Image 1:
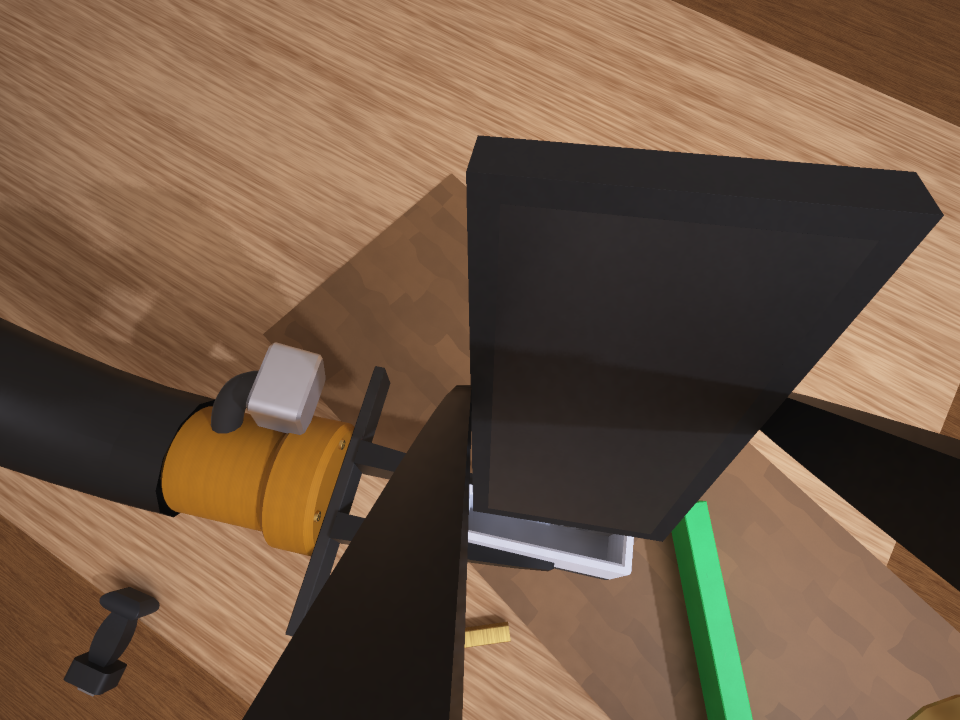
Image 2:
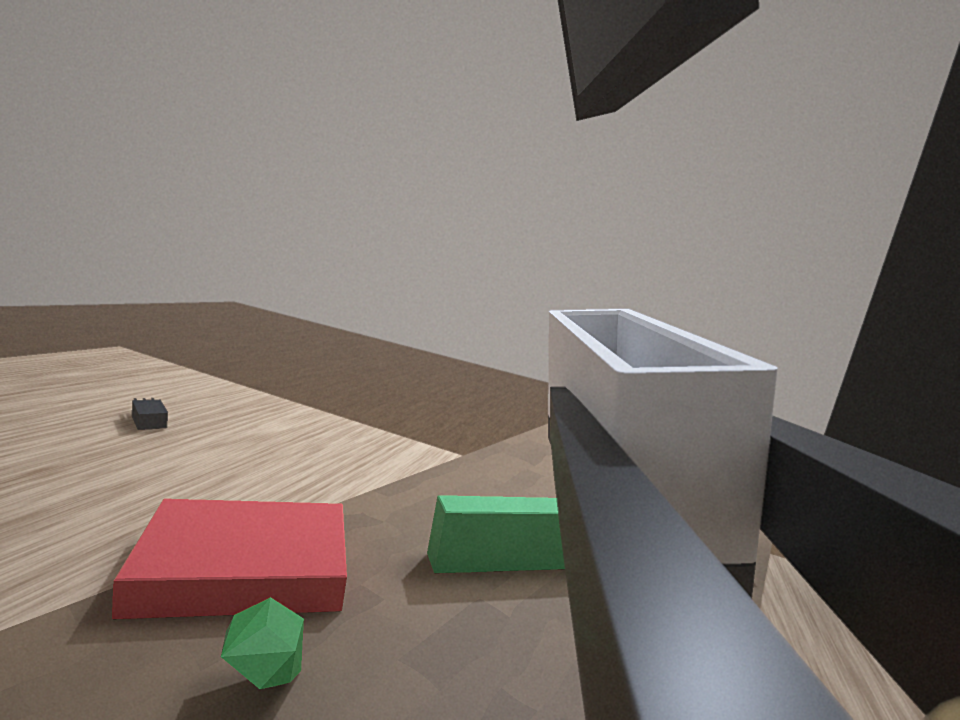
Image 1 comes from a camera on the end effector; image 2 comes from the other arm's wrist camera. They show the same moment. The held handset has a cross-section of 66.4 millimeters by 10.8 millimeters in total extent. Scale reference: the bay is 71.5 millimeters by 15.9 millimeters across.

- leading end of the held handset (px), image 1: (566, 511)
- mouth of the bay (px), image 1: (544, 527)
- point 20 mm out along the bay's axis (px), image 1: (550, 520)
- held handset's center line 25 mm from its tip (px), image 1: (577, 481)
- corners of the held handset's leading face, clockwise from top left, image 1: (478, 483), (661, 512), (662, 541), (473, 511)
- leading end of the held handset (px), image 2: (639, 82)
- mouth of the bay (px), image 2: (625, 329)
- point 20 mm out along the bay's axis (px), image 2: (628, 237)
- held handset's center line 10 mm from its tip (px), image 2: (632, 27)
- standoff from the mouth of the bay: 51 mm
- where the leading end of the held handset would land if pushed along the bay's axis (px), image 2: (628, 328)
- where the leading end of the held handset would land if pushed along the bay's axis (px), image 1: (547, 531)

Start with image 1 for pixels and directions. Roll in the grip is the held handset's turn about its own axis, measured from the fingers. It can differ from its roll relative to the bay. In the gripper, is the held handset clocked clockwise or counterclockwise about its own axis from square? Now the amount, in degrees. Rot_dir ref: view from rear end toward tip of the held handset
clockwise, 9 degrees

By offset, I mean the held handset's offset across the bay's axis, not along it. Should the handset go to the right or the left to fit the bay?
It should go to the left.

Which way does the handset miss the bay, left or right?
right

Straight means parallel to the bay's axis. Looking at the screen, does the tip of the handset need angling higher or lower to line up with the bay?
Higher

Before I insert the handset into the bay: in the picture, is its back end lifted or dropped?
Lifted

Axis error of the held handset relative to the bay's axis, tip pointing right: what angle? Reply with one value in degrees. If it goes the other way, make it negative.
+1

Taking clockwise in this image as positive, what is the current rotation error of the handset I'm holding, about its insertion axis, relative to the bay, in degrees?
-2°

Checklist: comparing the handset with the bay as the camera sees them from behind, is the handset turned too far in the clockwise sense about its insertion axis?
No

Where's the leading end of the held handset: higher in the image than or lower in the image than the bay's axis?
lower

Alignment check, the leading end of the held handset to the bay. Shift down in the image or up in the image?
up

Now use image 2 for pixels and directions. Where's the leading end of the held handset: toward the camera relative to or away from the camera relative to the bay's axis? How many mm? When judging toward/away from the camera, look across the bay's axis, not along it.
away, 2 mm

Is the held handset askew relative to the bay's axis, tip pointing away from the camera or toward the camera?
away

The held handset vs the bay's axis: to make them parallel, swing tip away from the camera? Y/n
no
